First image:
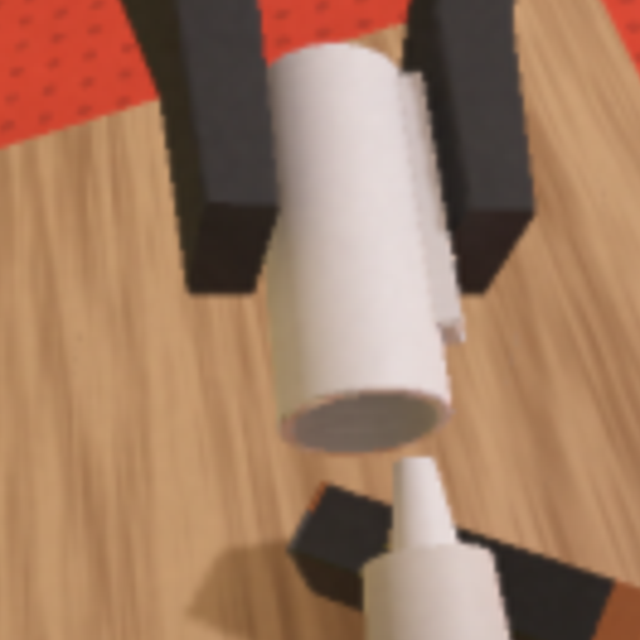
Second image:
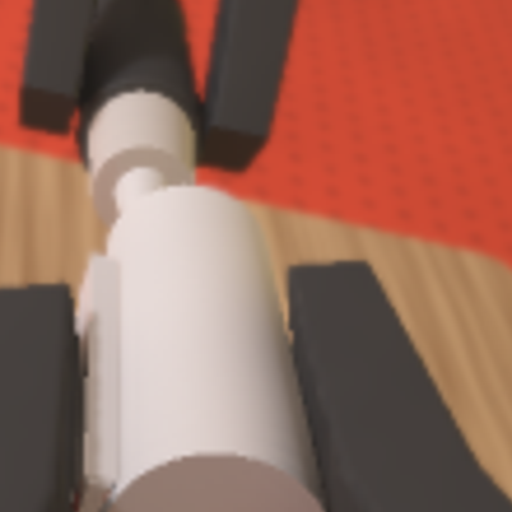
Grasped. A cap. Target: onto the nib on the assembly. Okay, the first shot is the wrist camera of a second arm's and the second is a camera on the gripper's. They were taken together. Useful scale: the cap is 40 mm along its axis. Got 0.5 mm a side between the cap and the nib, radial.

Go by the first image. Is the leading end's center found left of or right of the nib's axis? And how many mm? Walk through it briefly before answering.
Leading end at [365, 425], nib at [413, 463]
Gap along the axis ≈ 4.2 mm
Pushed straight on, it lands at [370, 465]
Its miss has a component of 42.9 px left
Scale that way ≈ 10.52 px/mm
Offset = 42.9 / 10.52 = 4.1 mm
Answer: left, 4.1 mm
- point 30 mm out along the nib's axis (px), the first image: [377, 199]
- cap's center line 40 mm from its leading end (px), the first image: [327, 95]
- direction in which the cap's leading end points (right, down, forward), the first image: [0.09, 0.88, -0.46]
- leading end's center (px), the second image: [186, 256]
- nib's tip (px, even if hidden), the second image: [145, 236]
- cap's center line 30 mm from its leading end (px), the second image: [206, 453]
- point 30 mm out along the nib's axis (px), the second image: [155, 414]
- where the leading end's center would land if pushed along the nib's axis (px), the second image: [184, 236]
